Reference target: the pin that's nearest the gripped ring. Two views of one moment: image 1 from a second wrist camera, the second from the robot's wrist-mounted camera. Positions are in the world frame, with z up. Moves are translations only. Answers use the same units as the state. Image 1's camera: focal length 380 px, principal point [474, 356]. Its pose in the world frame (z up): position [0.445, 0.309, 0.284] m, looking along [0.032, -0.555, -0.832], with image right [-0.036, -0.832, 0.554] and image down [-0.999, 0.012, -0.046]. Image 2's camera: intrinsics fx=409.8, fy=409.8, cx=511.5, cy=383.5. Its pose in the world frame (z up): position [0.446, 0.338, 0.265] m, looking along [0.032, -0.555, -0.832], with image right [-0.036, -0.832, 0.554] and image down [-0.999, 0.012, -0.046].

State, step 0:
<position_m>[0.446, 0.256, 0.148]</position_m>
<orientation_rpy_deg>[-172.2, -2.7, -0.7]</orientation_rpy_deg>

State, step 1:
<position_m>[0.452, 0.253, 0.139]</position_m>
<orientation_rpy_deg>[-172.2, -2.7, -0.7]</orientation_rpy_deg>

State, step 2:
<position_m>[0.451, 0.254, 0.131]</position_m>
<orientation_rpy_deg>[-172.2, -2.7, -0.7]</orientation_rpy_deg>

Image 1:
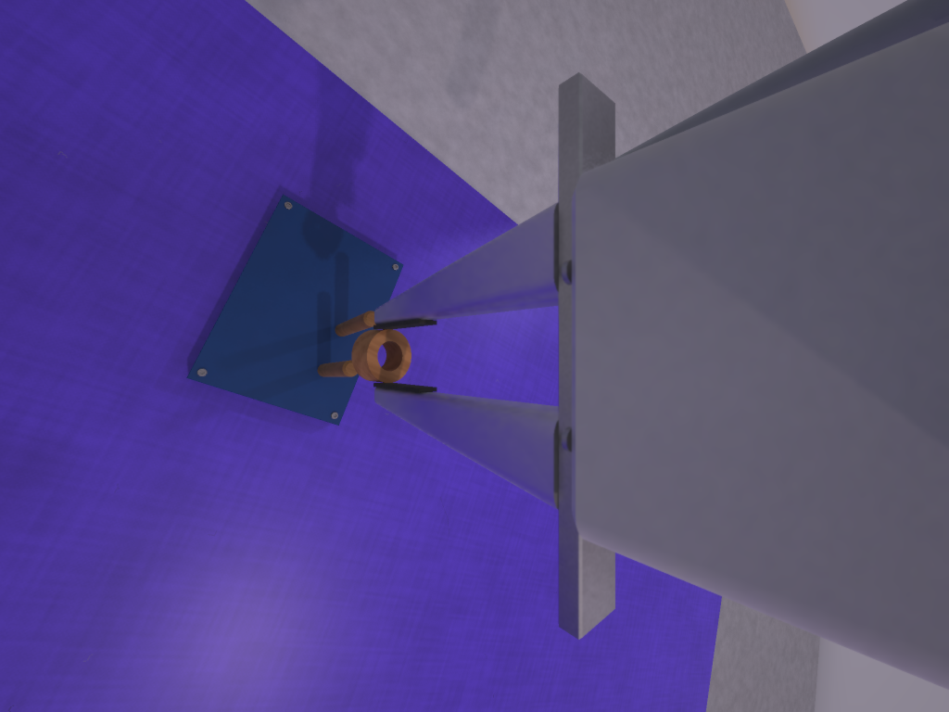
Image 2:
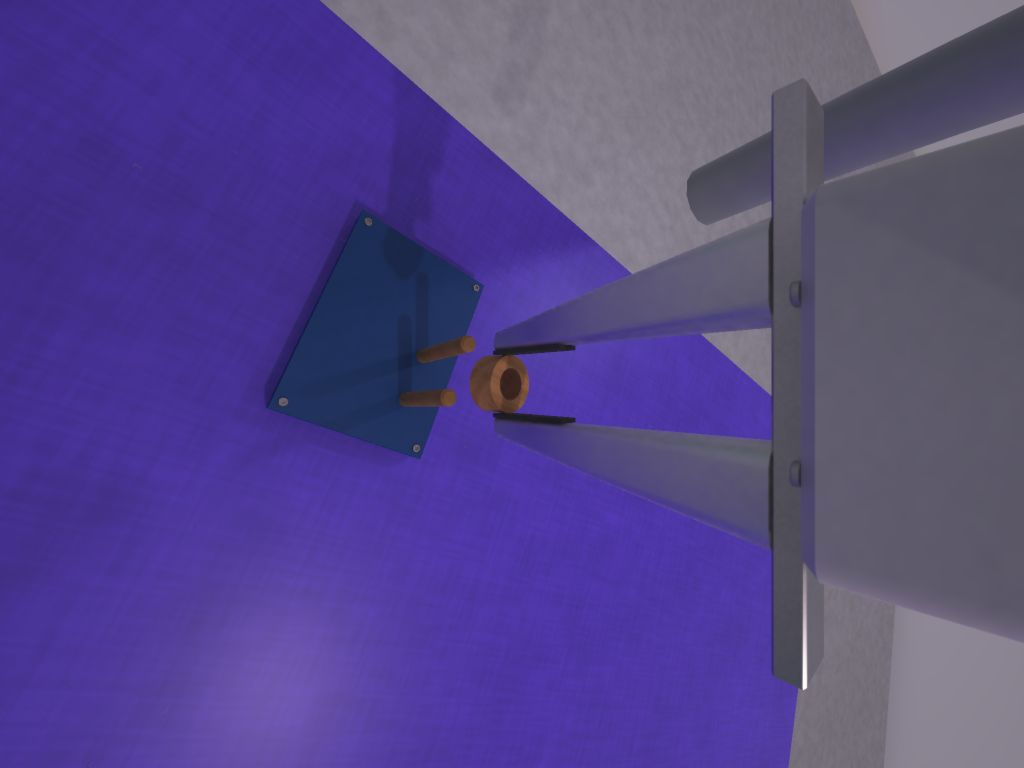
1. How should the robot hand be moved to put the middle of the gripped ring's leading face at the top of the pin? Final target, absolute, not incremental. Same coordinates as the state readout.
[0.446, 0.252, 0.089]
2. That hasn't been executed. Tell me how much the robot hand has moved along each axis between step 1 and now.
[-0.001, 0.001, -0.008]
